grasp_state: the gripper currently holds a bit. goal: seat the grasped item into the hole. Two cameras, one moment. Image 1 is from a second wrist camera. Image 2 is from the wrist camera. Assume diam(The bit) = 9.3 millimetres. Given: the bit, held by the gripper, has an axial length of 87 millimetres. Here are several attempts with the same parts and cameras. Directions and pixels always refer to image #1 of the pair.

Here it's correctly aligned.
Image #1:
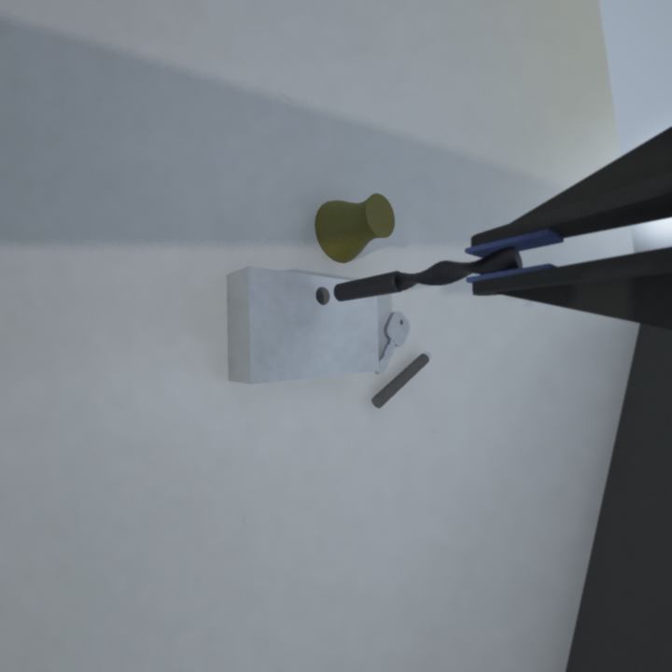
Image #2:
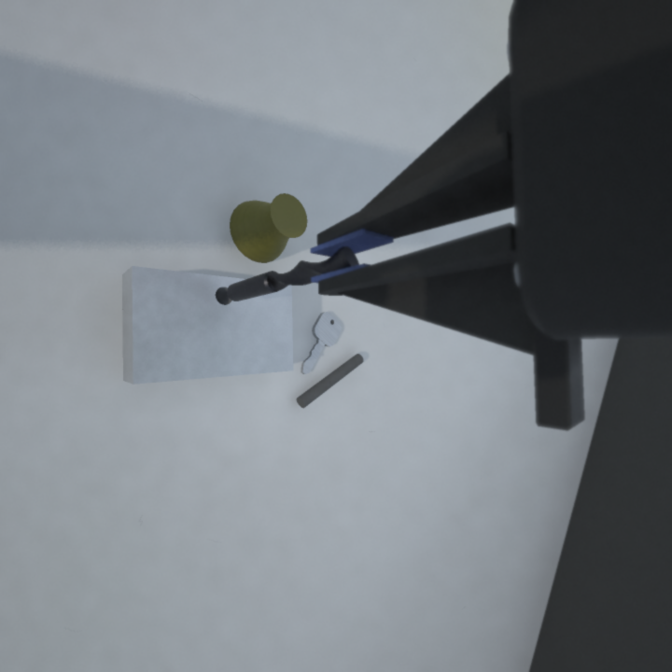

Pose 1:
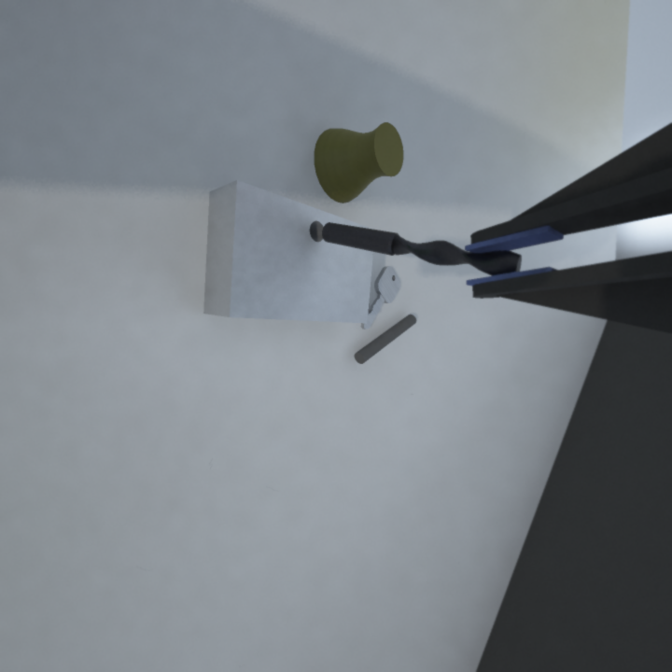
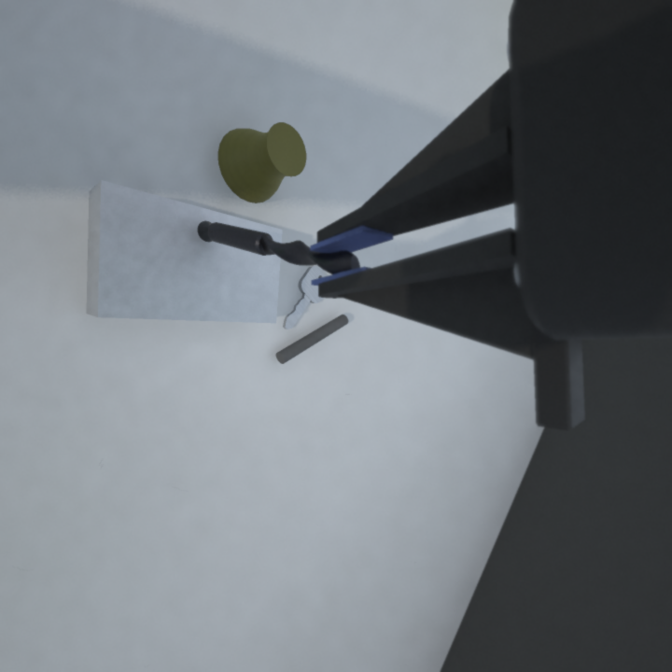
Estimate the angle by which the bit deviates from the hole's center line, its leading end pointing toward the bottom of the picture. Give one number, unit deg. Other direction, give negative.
-13
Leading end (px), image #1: (327, 232)

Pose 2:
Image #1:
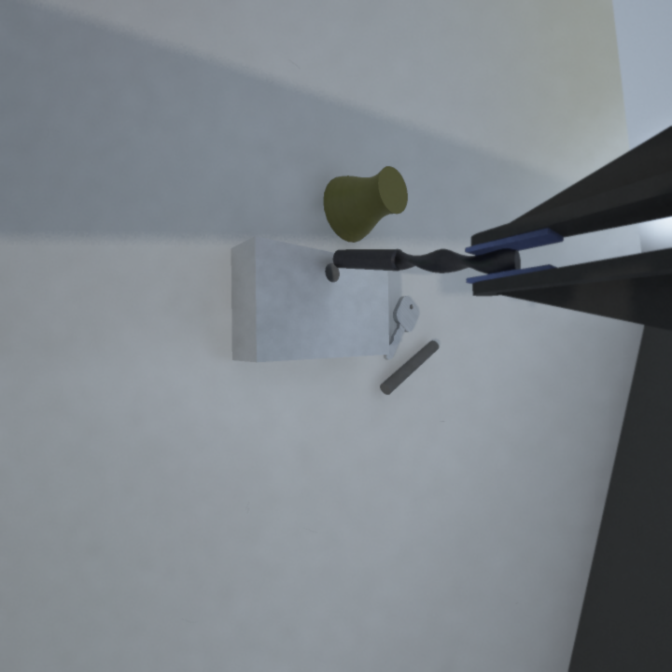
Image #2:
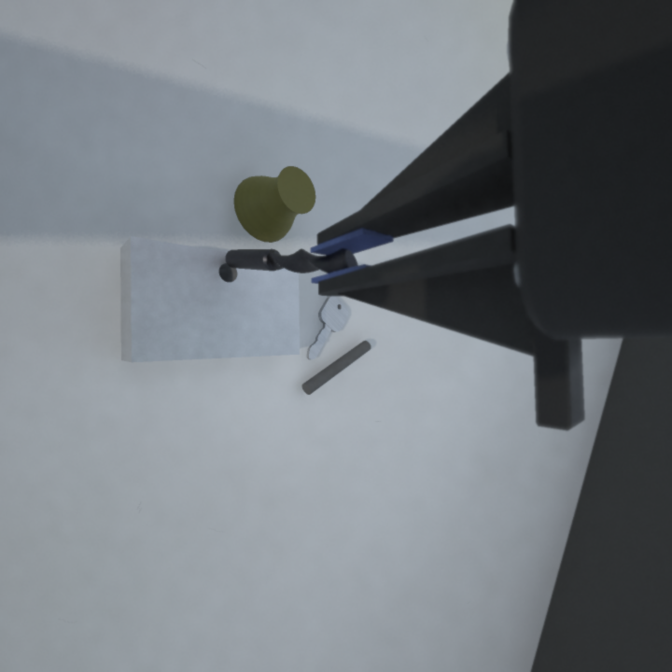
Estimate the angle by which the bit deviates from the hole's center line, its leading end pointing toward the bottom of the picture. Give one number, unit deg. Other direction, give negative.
-11
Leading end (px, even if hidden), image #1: (338, 258)

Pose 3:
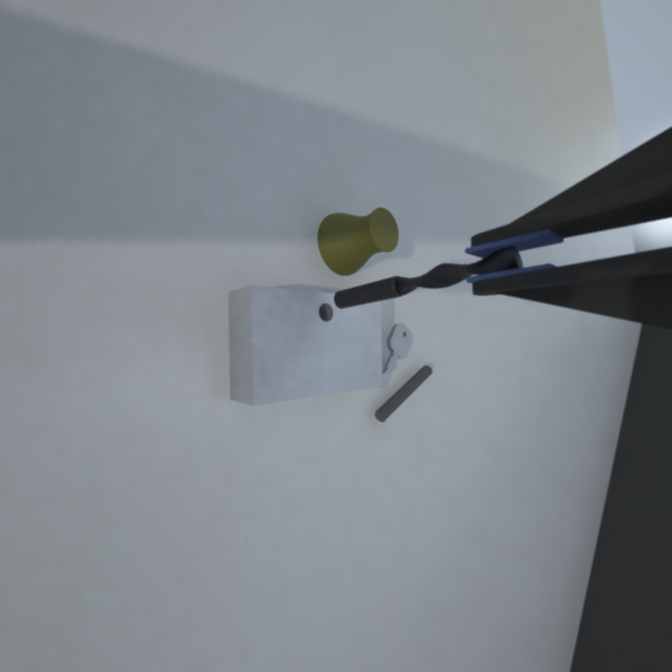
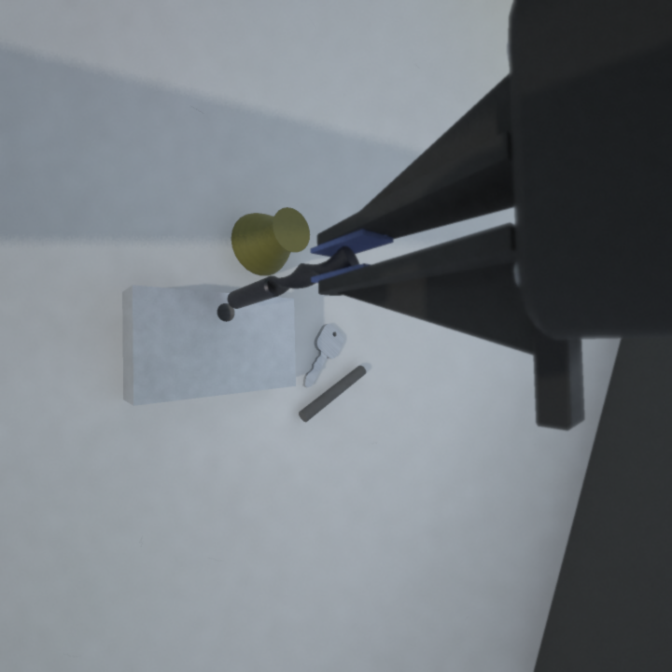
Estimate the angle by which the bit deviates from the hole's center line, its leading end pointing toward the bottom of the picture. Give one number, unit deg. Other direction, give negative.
3
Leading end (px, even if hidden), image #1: (339, 300)
